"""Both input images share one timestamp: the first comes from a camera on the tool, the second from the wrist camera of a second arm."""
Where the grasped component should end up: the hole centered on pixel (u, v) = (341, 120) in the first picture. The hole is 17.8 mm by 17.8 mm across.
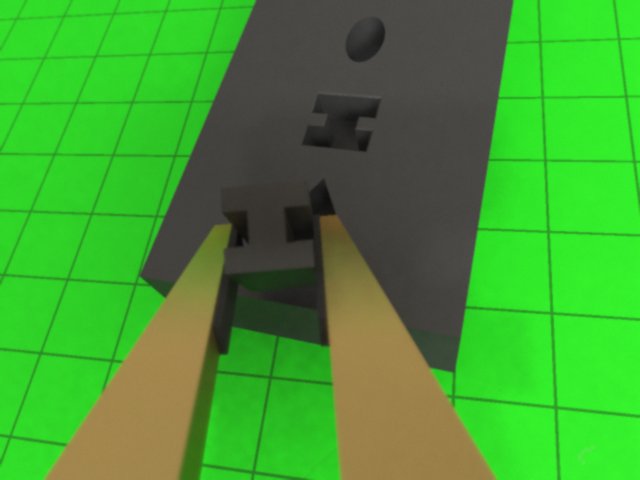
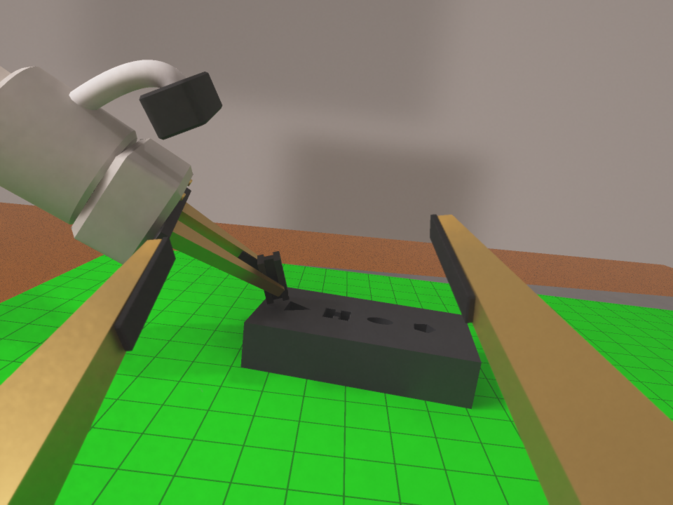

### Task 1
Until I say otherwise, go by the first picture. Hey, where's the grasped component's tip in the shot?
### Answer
(282, 255)
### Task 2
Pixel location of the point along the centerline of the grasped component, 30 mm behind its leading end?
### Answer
(267, 227)
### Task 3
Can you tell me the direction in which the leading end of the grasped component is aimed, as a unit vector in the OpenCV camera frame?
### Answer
[0.02, 0.18, 0.98]
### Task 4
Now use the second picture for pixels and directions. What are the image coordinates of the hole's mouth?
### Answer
(337, 313)
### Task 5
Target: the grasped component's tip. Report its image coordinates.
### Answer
(277, 296)
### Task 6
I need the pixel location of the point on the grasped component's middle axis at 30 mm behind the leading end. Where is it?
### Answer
(268, 258)
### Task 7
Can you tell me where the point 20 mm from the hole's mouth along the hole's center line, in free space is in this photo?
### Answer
(340, 286)
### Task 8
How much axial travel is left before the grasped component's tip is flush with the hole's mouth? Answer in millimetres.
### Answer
4.5 mm
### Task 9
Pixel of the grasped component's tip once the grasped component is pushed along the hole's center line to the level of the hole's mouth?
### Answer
(277, 302)
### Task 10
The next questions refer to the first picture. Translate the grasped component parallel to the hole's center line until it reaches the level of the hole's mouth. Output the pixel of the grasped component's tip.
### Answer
(287, 264)
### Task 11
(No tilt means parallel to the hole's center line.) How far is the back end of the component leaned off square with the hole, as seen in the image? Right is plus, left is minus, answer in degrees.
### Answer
4°
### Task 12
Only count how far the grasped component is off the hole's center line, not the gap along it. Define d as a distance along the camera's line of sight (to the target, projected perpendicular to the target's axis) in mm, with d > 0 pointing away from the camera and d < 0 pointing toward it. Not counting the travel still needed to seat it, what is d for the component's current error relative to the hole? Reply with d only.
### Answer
-36.3
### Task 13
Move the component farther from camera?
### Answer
Yes
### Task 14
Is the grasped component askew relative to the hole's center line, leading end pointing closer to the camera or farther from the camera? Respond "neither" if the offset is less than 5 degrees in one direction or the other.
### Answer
farther
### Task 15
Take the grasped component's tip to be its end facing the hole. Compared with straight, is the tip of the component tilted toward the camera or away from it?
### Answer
The tip is tilted 18° away from the camera.
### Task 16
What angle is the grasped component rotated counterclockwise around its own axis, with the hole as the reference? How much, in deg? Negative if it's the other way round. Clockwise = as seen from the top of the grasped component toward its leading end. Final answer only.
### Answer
18
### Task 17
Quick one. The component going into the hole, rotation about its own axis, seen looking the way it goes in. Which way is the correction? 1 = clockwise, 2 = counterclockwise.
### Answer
1
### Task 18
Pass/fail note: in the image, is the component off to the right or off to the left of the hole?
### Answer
Off to the left
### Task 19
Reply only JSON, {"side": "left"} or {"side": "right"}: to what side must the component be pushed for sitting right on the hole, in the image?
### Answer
{"side": "right"}
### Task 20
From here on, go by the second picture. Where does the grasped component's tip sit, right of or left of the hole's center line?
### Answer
left
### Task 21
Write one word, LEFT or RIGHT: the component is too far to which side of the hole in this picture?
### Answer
LEFT
